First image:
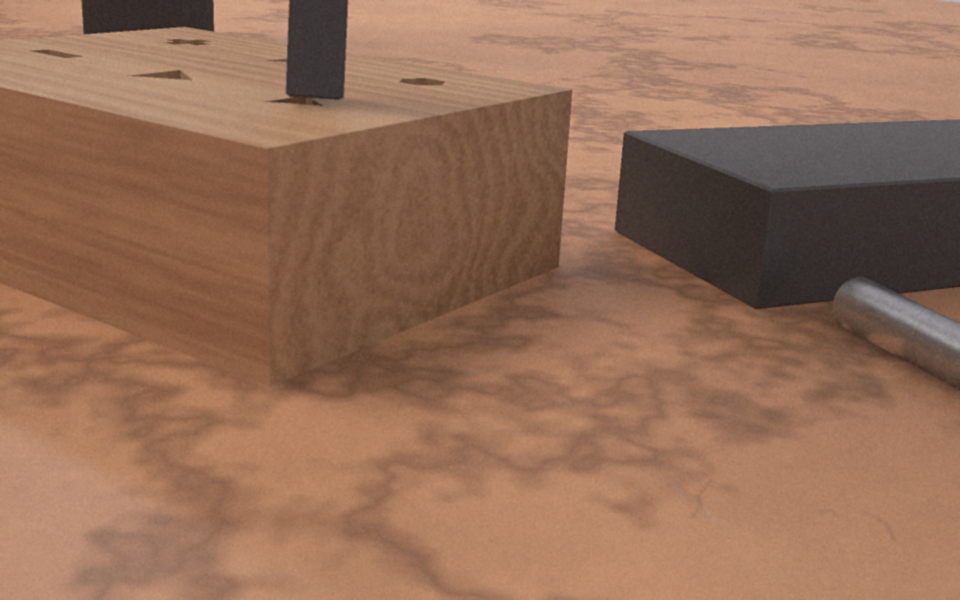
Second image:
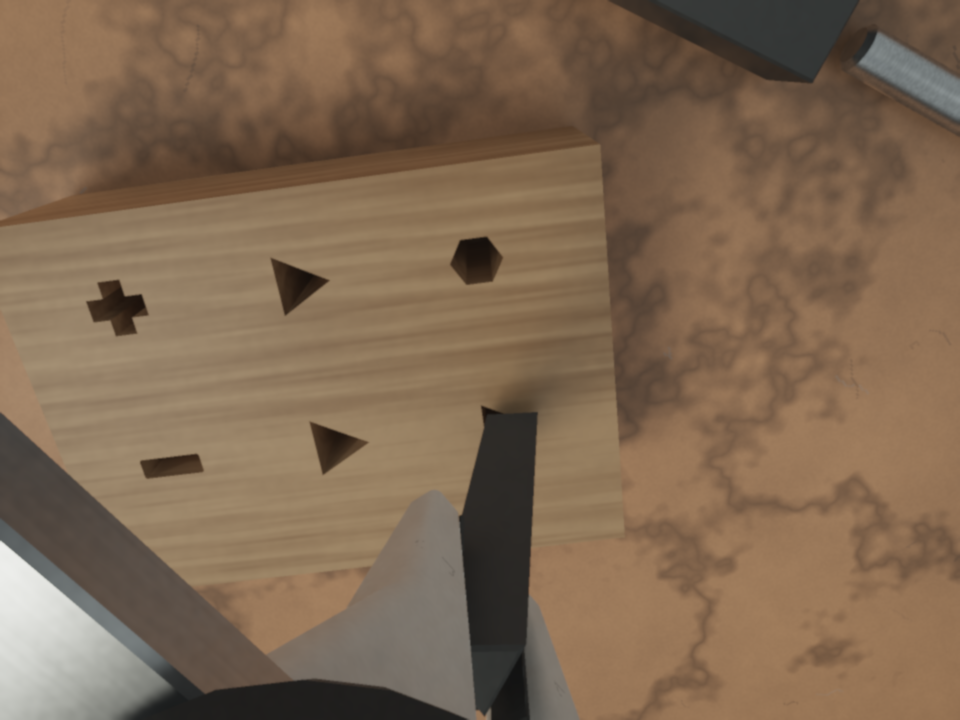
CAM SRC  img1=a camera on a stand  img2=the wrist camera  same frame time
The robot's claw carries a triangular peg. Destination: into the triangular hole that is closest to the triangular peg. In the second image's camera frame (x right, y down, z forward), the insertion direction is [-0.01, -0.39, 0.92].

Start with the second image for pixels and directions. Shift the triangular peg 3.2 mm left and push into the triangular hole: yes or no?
No. Swing the triangular peg's rear end 5 degrees right and 8 degrees away from the camera, pivoting on its tip. Twist it 28 degrees clockwise, as seen from its rear end. Then make that move, and push it straight in.
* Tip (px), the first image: [310, 98]
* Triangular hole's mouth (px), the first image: [297, 100]
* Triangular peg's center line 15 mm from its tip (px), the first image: [313, 15]
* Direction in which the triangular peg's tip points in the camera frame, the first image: [-0.07, 0.98, 0.17]
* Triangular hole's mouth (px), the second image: [498, 426]
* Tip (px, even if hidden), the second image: [513, 426]
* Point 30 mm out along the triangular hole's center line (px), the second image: [505, 503]
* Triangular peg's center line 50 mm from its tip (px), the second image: [498, 538]
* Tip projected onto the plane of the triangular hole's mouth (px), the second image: [513, 424]
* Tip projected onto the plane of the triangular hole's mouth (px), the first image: [310, 103]
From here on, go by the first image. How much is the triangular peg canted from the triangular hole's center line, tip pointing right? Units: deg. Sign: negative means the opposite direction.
-2
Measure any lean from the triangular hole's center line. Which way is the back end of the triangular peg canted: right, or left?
It's canted right.
